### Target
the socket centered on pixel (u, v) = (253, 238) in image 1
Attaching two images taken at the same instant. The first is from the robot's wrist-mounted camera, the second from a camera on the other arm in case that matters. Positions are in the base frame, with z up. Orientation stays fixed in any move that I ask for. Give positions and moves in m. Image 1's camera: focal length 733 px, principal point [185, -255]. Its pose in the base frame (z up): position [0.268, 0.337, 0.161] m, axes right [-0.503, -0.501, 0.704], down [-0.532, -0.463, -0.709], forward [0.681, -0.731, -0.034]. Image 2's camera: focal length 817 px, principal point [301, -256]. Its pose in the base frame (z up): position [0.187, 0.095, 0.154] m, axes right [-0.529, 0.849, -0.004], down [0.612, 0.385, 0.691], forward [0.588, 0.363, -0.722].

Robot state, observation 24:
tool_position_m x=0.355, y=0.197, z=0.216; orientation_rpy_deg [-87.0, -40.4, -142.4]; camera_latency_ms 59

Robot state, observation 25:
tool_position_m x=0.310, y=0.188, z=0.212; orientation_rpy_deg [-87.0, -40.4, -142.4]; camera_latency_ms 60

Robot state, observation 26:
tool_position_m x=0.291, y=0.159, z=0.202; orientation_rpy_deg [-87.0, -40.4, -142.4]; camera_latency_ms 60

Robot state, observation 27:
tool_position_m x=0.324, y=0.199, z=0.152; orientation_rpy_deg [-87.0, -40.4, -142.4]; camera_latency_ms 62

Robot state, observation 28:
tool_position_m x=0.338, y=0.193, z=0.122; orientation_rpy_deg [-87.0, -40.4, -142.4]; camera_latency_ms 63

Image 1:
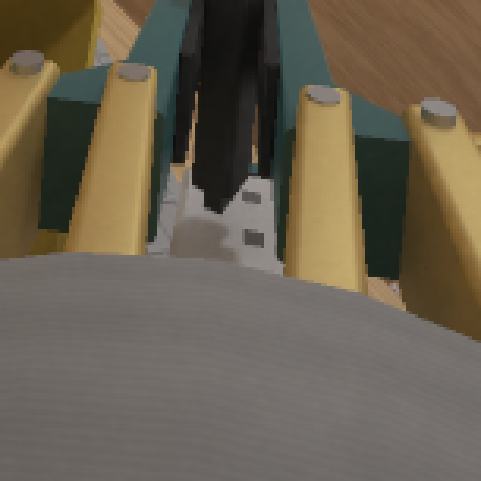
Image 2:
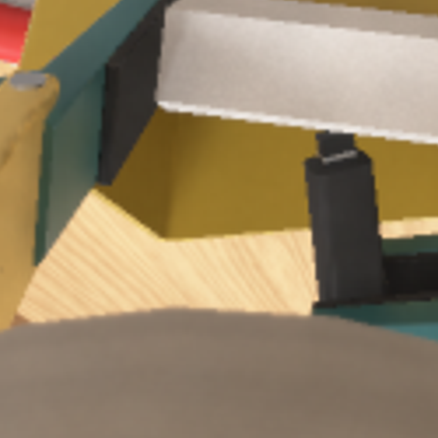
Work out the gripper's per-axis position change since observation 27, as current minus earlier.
x=0.014, y=-0.006, z=-0.030
